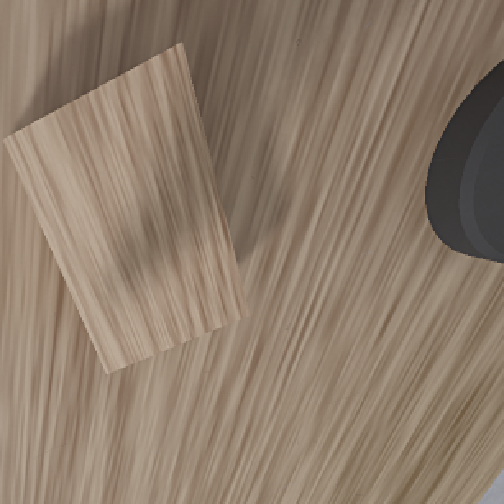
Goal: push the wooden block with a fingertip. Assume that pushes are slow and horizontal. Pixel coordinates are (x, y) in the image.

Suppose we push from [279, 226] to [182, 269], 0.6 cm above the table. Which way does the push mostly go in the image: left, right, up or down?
left

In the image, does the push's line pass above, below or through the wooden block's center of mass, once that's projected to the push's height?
Below it

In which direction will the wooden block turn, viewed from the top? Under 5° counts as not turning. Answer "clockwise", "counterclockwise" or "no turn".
clockwise
